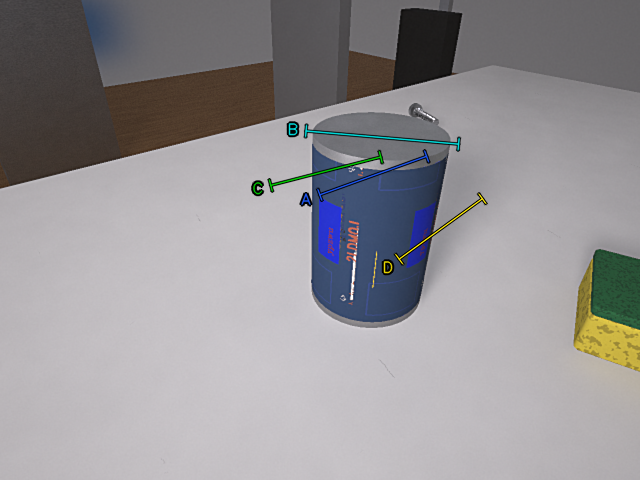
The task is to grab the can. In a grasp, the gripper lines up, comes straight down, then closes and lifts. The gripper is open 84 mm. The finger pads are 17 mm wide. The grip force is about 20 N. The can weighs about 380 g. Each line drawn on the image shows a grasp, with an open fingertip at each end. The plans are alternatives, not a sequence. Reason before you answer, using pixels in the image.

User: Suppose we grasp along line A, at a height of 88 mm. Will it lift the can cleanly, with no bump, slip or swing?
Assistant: Open fingertips: (319, 194) and (426, 156)
Way in: clear.
The fingers overlap it by 22 mm from their tips.
Width at the pads: 73 mm
Once gripped, the pads press on it head-on.
Weight: about 380 g
Center of mass: (372, 220), 4 mm horizontally from the middle of where it's gripped
The pads can hold that.
Answer: Yes.

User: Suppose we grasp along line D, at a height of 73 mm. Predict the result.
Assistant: Open fingertips: (399, 259) and (482, 198)
Way in: clear.
Between the pads: nothing. They close 3 mm to the side of it.
Answer: The fingers miss it, and close on air.

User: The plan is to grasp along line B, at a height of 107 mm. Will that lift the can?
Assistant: Open fingertips: (306, 130) and (458, 144)
Way in: clear.
The fingers overlap it by 3 mm from their tips.
Width at the pads: 73 mm
Once gripped, the pads press on it head-on.
Weight: about 380 g
Center of mass: (372, 220), 3 mm horizontally from the middle of where it's gripped
The pads can hold that.
Answer: Yes.
